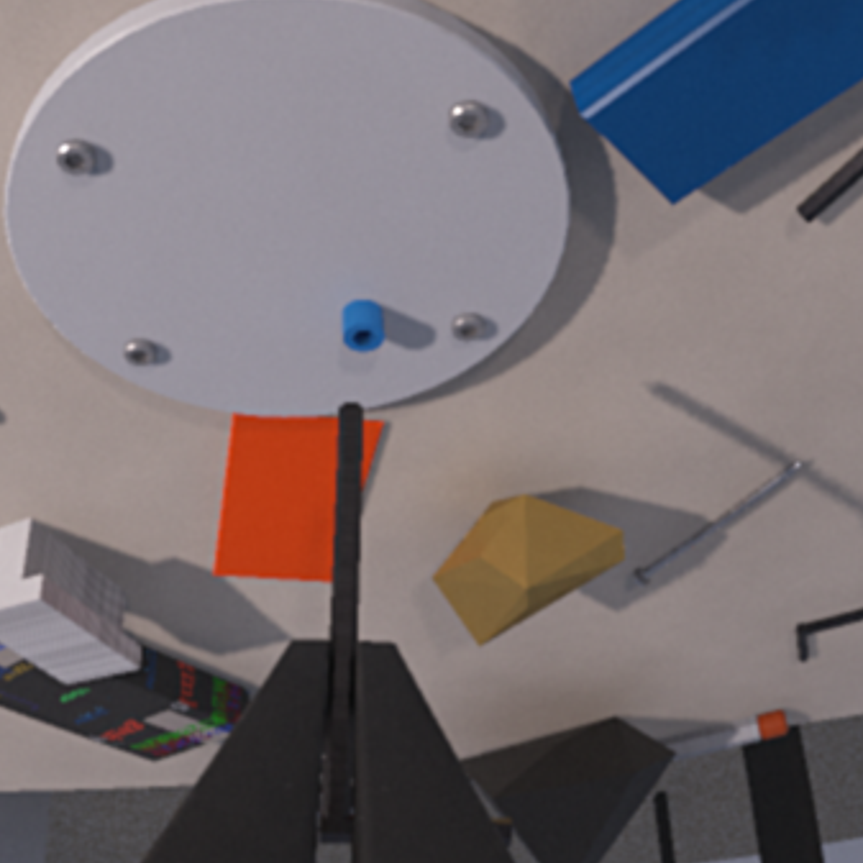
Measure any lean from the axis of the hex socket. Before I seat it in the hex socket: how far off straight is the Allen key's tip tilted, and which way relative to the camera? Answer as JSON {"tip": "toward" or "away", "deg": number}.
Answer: {"tip": "toward", "deg": 5}
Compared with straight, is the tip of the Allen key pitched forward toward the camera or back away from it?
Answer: The tip is pitched forward toward the camera.
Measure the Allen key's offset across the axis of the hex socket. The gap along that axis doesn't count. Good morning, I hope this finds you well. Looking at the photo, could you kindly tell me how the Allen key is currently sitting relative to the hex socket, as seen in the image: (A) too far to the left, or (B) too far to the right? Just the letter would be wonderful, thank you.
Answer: A
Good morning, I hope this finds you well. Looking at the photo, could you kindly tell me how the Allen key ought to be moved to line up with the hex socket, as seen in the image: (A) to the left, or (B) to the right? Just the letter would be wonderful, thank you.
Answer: B
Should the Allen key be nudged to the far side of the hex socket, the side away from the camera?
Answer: Yes
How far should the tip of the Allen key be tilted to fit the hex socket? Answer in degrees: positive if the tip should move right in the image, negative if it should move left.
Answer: -4°
